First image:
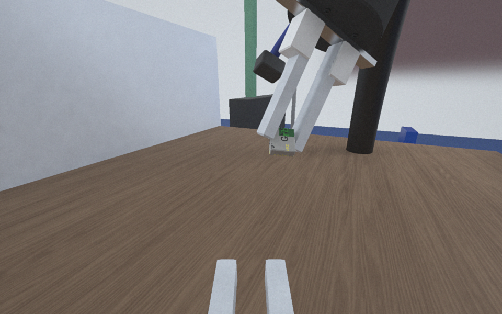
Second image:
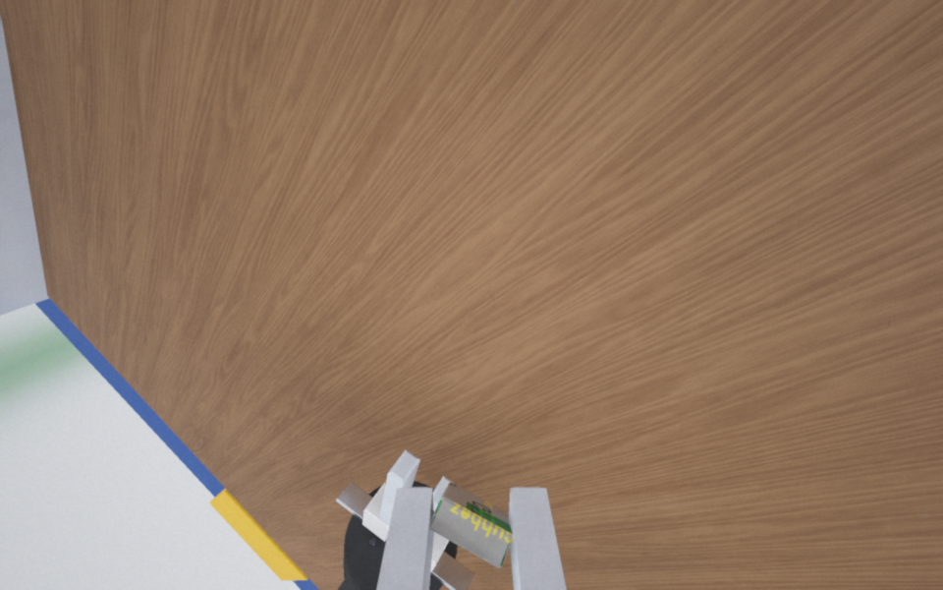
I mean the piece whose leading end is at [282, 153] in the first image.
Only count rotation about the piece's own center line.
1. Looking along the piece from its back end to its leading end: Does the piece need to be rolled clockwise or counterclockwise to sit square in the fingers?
counterclockwise
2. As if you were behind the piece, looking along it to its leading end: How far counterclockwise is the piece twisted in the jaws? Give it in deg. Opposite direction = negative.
-26
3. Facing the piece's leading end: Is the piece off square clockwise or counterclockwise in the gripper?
counterclockwise
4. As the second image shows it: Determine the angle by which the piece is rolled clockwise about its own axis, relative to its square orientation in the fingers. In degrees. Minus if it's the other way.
+26
